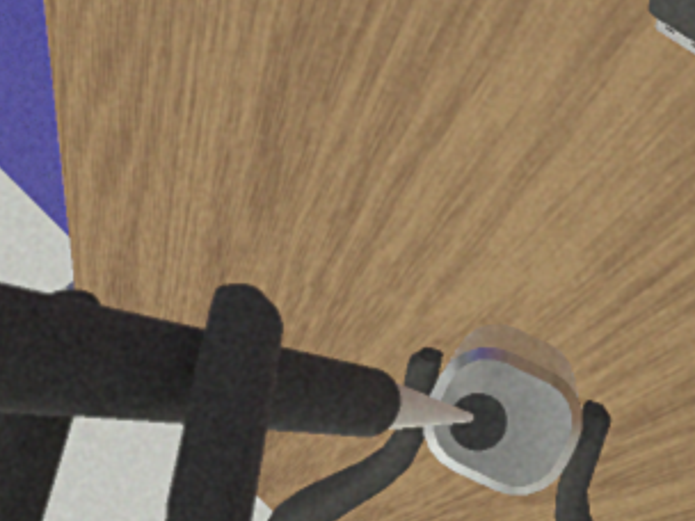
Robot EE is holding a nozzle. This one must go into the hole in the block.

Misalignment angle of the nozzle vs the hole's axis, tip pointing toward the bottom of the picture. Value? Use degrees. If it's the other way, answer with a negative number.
12

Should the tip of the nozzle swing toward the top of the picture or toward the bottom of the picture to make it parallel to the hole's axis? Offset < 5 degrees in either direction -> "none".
Up

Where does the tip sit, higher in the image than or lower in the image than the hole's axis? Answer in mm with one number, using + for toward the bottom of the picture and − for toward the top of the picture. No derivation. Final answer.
-2.8

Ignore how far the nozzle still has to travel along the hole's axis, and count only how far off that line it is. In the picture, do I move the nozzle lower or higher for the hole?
Move it lower in the picture.
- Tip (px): (468, 417)
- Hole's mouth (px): (478, 422)
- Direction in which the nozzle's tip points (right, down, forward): [0.19, 0.17, 0.97]

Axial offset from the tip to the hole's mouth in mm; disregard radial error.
Hard to tell when looking along the axis: probably 5 to 22 mm. A side view would help.
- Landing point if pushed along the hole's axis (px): (474, 402)
